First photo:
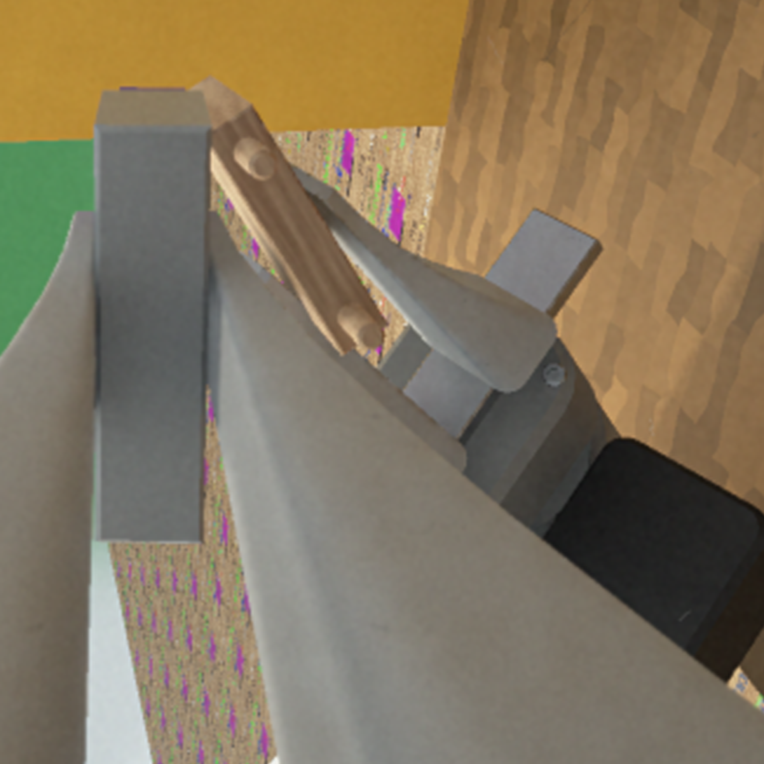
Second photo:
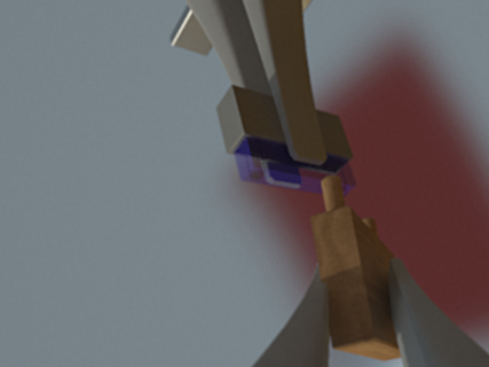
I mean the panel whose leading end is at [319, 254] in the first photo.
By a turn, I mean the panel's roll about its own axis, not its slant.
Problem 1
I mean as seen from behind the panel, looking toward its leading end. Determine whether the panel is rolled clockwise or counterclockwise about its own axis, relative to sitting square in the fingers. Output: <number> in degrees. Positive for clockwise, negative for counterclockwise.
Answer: -18
